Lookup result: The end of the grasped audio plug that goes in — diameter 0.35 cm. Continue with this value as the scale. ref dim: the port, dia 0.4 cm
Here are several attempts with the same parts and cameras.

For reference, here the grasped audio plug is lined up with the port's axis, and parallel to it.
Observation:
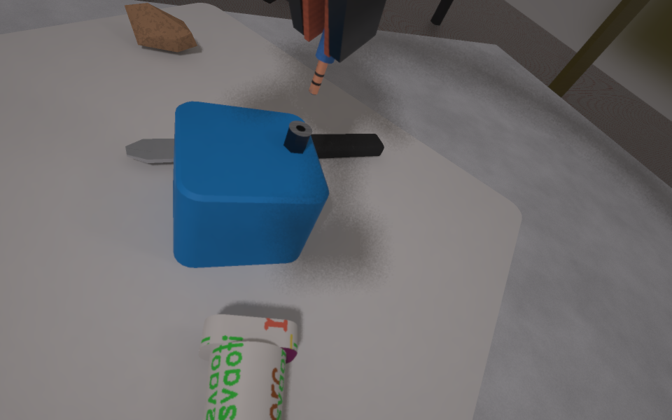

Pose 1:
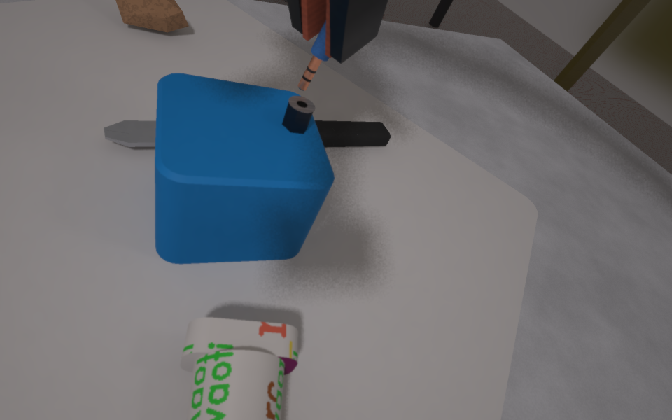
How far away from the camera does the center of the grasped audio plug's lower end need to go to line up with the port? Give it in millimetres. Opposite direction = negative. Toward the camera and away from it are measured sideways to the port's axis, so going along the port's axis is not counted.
-8.6
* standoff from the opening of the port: 0.8 mm

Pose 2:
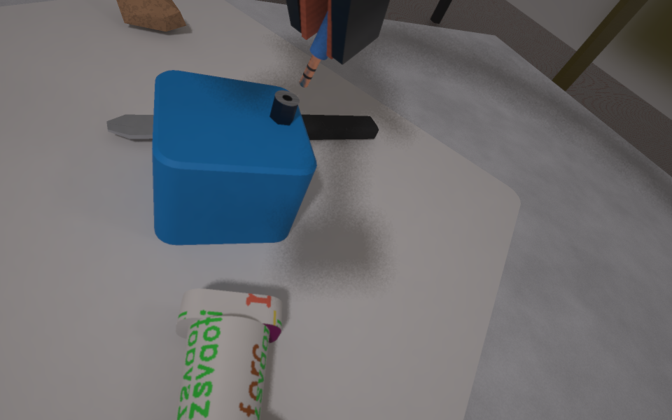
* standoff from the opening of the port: 7.3 mm

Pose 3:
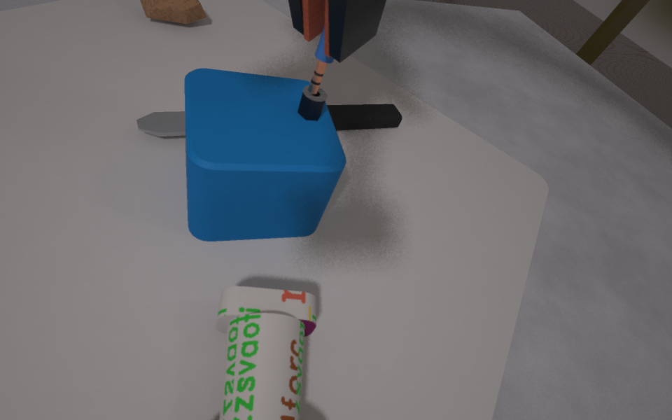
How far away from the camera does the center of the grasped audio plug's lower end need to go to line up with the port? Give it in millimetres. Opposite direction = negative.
3.2
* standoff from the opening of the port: 2.1 mm

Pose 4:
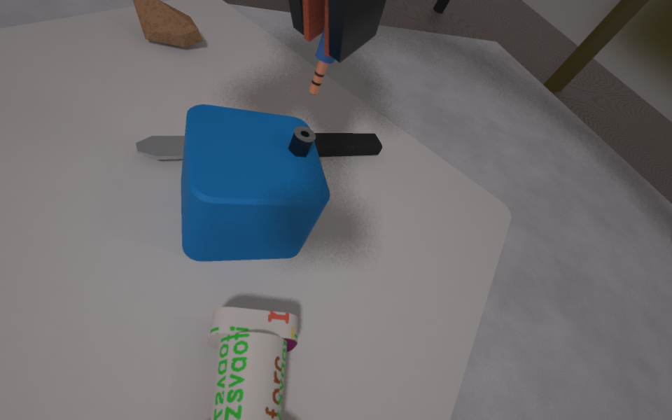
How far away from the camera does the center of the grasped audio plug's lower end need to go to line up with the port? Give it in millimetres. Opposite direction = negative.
5.5
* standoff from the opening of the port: 23.1 mm

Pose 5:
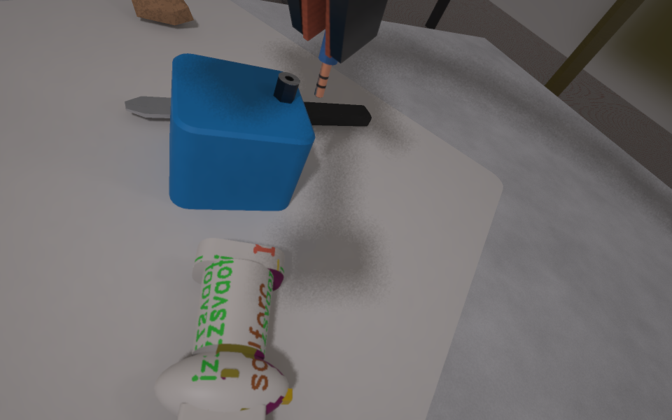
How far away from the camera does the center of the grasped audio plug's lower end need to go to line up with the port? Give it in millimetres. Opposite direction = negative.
25.8
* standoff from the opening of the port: 11.3 mm

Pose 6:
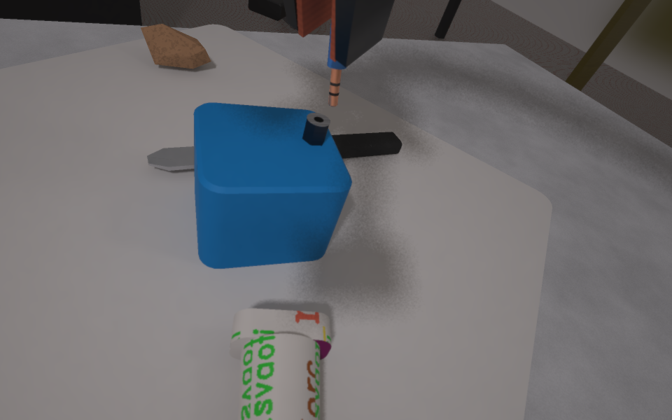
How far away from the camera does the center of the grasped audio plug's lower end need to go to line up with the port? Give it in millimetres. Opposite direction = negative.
7.3
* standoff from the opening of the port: 11.4 mm

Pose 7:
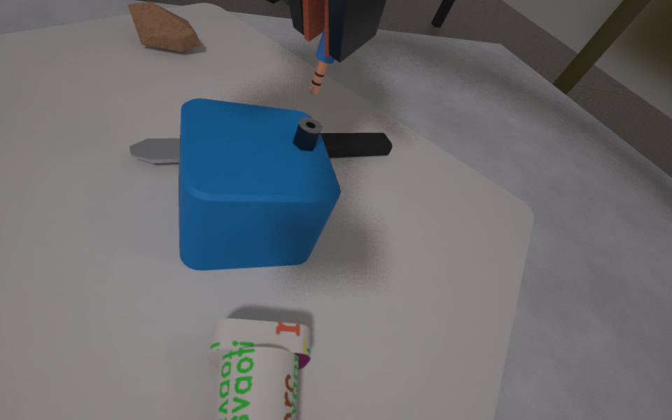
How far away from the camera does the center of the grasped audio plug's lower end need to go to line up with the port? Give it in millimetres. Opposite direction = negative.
-2.7
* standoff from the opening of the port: 11.8 mm
